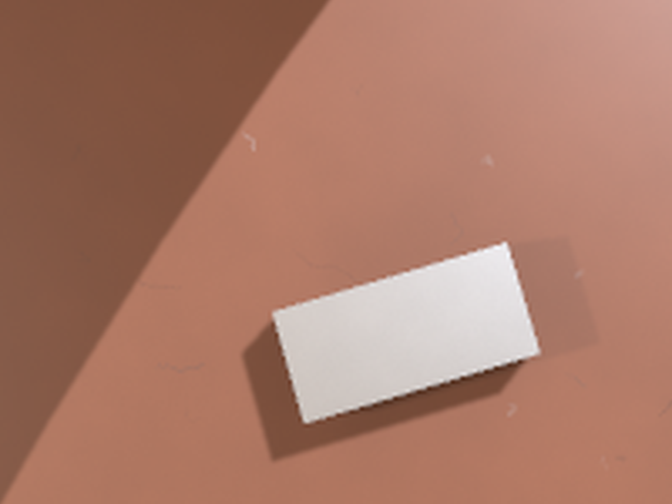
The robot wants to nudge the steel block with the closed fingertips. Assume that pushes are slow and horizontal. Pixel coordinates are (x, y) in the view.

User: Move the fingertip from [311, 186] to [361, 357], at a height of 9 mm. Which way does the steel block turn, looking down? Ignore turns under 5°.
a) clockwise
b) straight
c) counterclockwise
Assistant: c
